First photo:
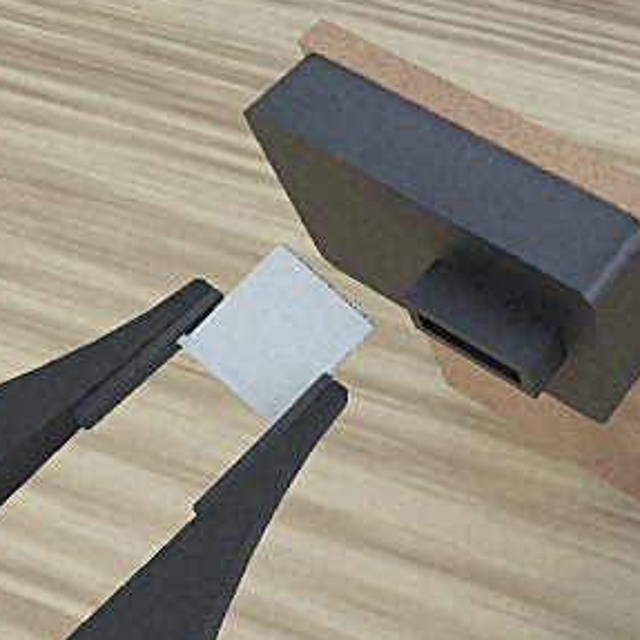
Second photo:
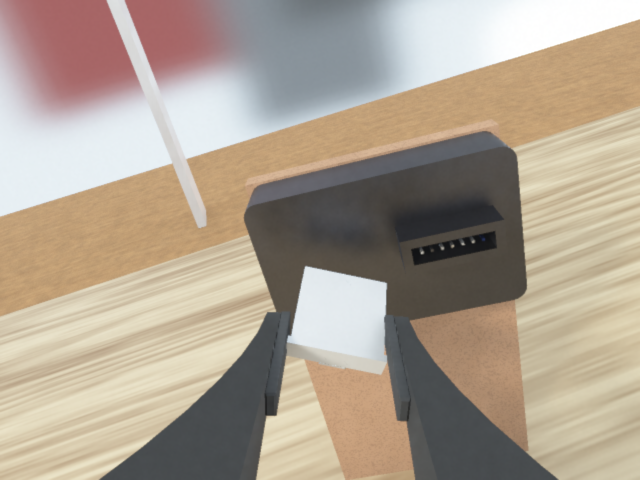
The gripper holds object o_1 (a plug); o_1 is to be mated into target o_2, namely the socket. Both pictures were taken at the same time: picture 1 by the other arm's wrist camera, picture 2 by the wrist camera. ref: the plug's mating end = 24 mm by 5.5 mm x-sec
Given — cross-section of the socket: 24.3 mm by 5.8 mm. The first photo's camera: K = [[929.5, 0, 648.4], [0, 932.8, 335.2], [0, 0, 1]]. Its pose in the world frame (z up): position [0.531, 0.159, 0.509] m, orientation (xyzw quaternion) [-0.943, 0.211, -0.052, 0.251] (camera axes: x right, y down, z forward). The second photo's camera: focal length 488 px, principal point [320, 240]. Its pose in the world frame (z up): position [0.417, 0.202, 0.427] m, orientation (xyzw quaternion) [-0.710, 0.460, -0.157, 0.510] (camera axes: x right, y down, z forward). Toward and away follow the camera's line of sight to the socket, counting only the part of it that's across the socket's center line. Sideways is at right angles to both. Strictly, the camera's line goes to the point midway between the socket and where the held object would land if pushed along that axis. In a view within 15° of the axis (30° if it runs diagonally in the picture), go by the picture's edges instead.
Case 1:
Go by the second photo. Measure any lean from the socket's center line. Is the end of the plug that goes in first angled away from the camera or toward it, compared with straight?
toward

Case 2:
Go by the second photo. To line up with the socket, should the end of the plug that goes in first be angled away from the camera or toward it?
away

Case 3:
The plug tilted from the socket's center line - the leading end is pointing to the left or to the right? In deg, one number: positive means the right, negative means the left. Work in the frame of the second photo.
11

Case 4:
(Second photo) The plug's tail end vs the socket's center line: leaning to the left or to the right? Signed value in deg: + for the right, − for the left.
-11

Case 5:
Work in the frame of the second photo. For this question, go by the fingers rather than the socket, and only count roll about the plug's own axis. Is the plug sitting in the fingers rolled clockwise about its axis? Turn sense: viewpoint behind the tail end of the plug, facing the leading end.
yes

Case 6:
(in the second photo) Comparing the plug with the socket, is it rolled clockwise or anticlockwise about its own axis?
clockwise
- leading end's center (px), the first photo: [330, 284]
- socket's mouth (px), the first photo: [468, 348]
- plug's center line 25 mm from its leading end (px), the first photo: [240, 378]
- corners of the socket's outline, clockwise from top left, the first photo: [416, 311], [518, 372], [522, 386], [422, 327]
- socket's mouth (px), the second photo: [453, 248]
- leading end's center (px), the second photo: [344, 280]
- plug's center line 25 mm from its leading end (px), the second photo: [335, 351]
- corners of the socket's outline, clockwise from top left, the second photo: [410, 248], [495, 230], [497, 248], [414, 265]
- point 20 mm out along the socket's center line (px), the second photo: [472, 285]
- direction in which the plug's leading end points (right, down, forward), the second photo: [0.12, -0.68, 0.73]
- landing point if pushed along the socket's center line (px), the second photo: [343, 274]
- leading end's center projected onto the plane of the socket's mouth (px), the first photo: [340, 274]

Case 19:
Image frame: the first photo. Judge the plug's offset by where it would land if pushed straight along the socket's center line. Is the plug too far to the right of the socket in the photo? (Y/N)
N

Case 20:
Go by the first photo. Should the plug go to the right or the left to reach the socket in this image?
The right
